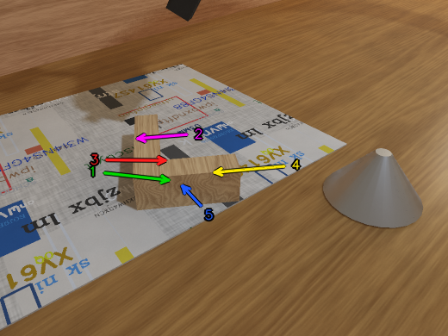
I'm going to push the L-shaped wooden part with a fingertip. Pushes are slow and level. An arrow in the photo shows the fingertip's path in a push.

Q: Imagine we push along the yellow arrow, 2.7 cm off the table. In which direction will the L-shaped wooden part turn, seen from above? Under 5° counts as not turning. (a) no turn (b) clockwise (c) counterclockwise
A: b
